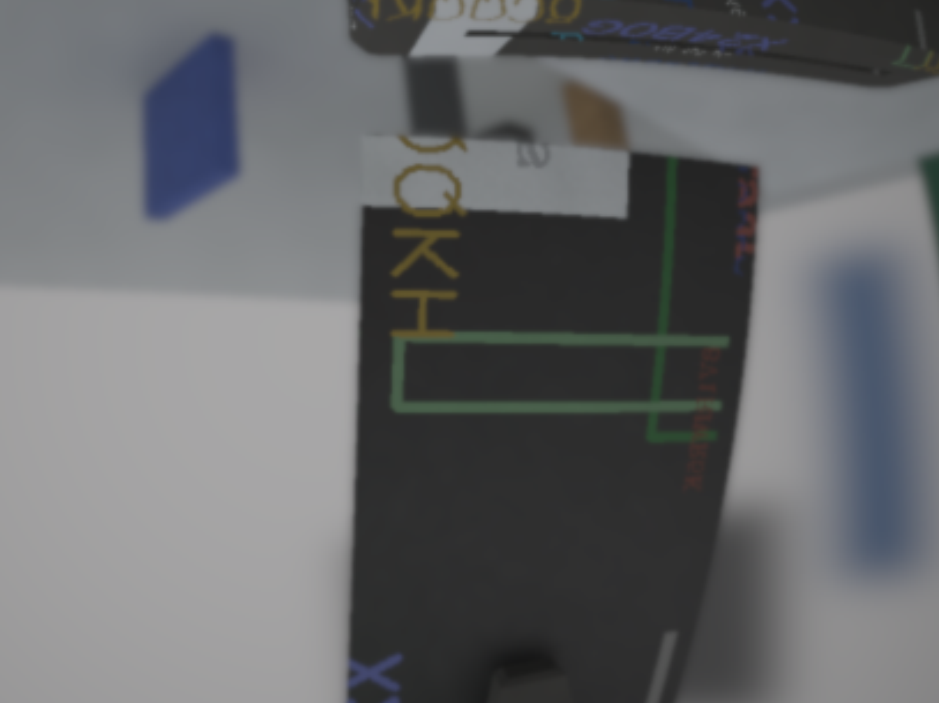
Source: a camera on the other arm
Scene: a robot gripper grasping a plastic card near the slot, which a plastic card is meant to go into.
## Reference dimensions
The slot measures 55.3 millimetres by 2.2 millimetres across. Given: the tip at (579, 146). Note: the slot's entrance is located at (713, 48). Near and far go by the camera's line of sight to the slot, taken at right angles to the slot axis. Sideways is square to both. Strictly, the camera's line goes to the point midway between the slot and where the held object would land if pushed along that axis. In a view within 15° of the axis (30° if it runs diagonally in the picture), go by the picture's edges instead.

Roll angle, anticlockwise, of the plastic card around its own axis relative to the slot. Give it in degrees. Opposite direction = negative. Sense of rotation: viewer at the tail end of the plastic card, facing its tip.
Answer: 2

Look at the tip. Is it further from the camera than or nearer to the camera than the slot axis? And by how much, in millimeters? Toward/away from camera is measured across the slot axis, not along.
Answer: 12 mm further

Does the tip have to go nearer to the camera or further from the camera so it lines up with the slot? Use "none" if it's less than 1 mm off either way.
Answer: nearer

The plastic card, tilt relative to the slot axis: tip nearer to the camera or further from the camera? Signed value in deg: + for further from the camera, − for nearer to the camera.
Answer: -1

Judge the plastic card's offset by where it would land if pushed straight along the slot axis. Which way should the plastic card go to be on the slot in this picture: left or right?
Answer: right

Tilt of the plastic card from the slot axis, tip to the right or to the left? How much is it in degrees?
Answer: 5° right

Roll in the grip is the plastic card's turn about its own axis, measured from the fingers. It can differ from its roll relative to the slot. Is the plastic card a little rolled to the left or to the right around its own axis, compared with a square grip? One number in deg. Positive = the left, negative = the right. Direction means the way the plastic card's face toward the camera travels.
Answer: 1

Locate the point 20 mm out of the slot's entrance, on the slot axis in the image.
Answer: (727, 235)

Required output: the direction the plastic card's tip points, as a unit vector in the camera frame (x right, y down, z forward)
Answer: [0.02, -0.98, -0.18]

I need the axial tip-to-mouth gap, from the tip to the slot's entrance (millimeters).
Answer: 9

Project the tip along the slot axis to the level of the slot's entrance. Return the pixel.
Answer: (574, 78)

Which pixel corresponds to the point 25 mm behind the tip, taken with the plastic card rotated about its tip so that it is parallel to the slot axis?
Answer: (587, 346)
